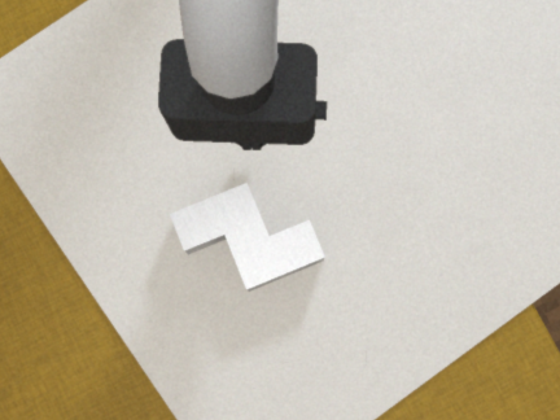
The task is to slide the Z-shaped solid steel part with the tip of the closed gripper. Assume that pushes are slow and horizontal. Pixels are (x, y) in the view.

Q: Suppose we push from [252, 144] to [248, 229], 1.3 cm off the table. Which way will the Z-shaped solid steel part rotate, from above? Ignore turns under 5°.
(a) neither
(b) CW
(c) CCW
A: a
